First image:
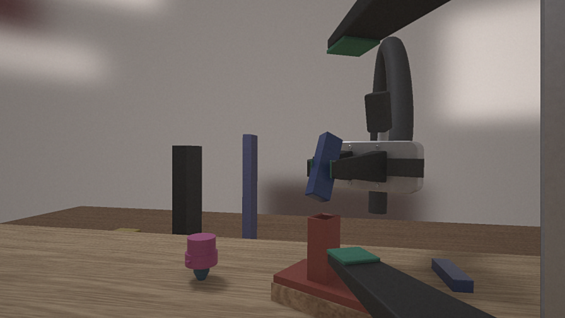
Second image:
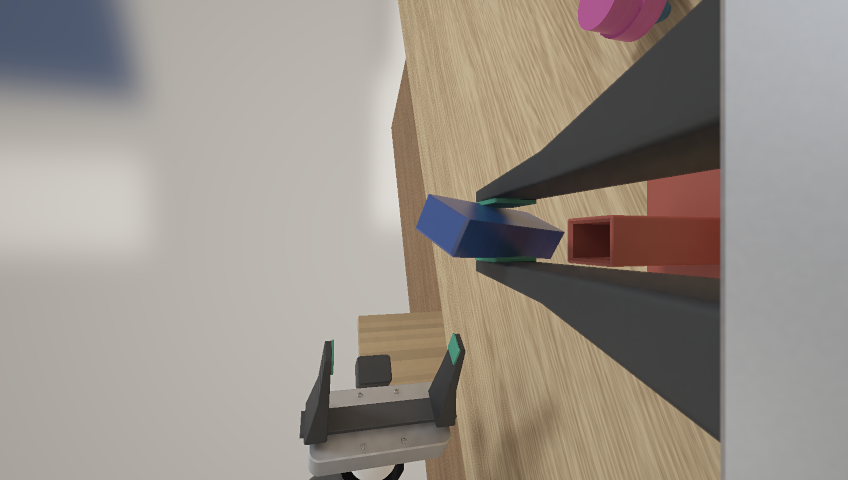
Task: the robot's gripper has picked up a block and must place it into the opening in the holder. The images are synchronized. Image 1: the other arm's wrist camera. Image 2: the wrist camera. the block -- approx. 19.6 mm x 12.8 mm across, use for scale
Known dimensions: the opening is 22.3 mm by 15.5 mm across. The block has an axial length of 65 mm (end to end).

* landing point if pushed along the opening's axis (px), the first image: (316, 217)
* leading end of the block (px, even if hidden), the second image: (539, 235)
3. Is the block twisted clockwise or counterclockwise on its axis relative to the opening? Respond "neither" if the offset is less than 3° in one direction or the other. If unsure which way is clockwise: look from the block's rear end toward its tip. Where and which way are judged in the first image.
clockwise
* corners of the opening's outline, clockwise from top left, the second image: (570, 223), (607, 221), (607, 260), (570, 257)
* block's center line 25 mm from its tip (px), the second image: (508, 231)
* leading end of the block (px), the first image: (317, 198)
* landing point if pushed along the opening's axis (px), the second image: (573, 235)
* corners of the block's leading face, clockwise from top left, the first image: (305, 195), (312, 194), (328, 201), (321, 202)
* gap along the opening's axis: 17.3 mm
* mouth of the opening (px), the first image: (324, 216)
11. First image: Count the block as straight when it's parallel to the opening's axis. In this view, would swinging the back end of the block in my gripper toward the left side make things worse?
No
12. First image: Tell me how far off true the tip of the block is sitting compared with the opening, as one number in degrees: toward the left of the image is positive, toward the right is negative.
12°
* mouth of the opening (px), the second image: (587, 240)
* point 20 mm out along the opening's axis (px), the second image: (546, 240)
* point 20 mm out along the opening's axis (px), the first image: (324, 194)
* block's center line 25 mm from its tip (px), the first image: (322, 173)
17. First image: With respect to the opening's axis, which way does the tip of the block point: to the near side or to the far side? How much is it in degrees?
27° to the near side
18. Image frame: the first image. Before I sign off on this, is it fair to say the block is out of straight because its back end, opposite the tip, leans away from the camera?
Yes
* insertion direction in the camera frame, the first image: [-0.01, 1.00, 0.03]
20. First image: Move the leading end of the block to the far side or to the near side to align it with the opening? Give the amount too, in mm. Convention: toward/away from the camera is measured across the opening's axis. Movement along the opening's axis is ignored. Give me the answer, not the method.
6.7 mm to the far side
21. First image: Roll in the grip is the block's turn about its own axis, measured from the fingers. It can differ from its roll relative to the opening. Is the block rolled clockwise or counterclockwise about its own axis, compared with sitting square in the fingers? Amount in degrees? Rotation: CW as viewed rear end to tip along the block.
28° clockwise
